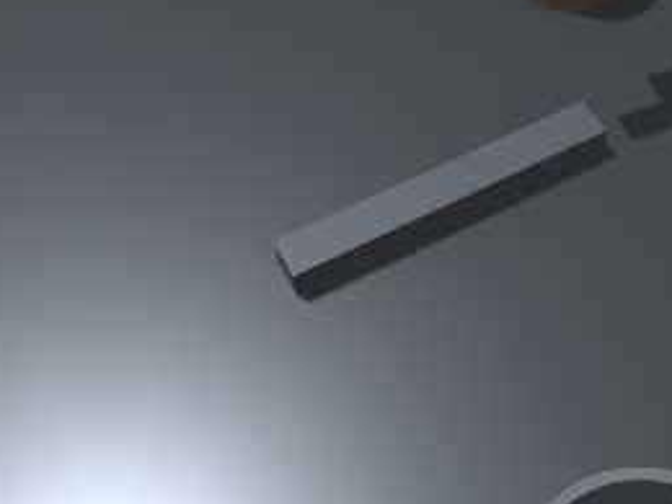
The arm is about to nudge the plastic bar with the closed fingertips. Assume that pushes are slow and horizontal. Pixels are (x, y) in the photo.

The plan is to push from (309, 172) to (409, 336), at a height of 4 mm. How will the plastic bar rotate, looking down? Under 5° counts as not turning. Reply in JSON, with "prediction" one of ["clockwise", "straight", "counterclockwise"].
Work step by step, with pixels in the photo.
In the photo, it goes mostly down.
The center of mass is at (445, 194). Projected to the push's height, it's at (445, 199).
The push's line passes left of the center of mass.
Pushing down, left of the center of mass, turns it counterclockwise.
Answer: {"prediction": "counterclockwise"}
